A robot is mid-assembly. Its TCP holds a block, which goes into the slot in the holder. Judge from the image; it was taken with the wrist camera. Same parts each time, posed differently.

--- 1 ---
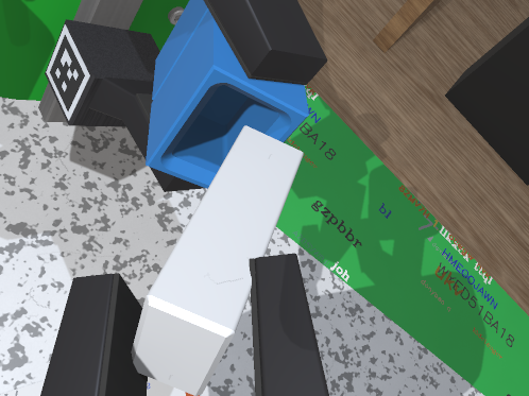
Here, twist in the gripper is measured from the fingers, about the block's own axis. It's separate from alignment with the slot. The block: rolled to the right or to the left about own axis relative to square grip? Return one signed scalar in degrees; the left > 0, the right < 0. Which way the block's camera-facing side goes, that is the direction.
-26
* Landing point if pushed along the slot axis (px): [258, 160]
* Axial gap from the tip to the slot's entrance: 4 mm

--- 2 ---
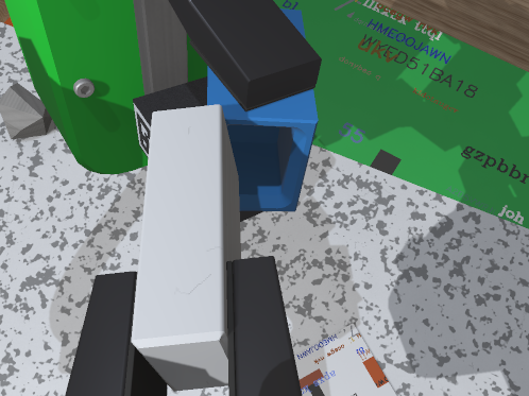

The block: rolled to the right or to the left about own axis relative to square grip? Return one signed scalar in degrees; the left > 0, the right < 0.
0
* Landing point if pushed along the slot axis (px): [198, 144]
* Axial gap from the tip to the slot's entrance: 0 mm

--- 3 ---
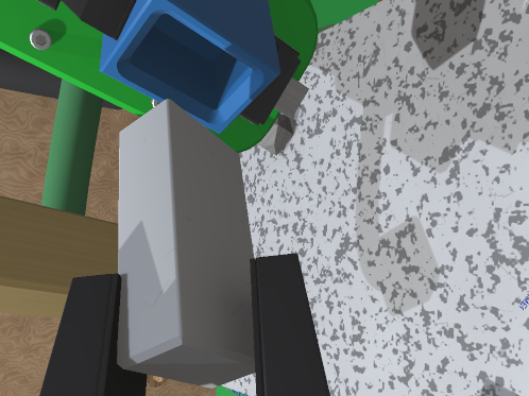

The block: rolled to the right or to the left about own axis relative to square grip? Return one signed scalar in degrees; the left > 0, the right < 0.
29
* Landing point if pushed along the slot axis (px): [181, 94]
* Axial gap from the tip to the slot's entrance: 12 mm

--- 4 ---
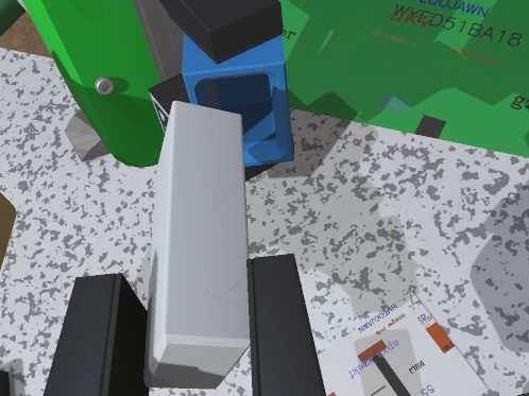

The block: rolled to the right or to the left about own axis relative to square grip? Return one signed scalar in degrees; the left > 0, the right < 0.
-25
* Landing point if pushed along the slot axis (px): [197, 94]
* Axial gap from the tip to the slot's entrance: 13 mm

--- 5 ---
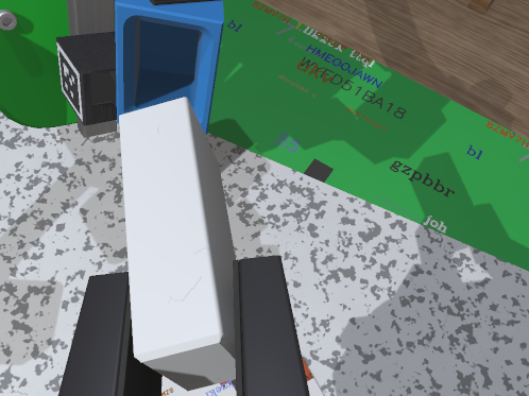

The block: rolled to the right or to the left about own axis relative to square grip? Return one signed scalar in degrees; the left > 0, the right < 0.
6
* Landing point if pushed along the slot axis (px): [176, 75]
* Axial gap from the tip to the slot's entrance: 20 mm

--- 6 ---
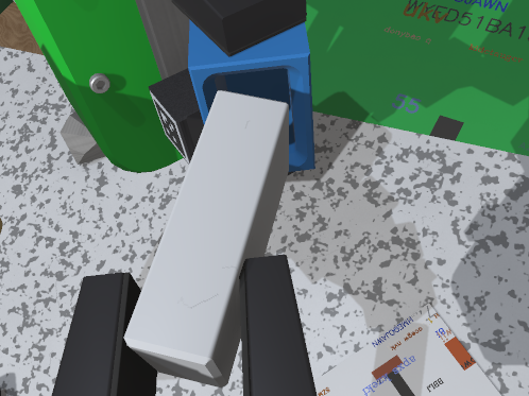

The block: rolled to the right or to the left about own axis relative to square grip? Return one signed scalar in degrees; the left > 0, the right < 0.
-4
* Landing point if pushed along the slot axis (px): [256, 117]
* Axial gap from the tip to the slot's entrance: 3 mm

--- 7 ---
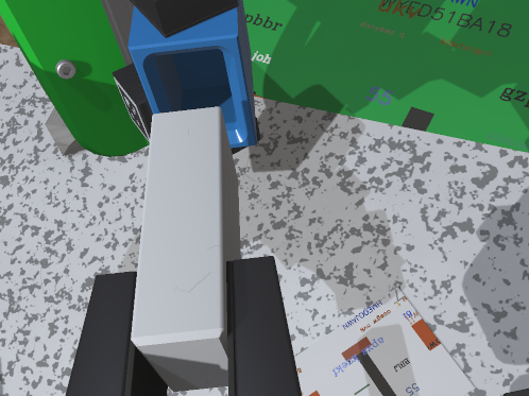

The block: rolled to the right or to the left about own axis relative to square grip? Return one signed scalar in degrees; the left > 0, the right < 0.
0
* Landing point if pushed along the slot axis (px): [199, 102]
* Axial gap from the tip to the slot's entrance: 12 mm

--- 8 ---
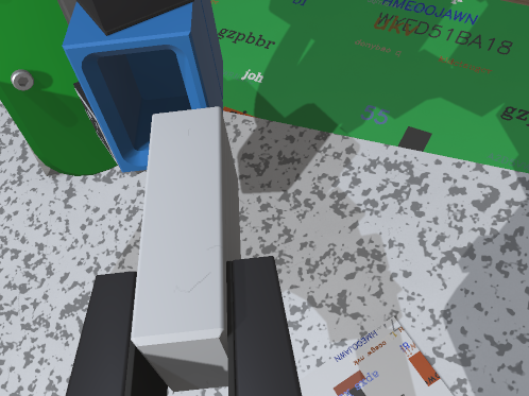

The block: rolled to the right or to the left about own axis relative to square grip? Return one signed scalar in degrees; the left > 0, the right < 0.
0
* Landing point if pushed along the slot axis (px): [198, 145]
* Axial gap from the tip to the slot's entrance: 1 mm
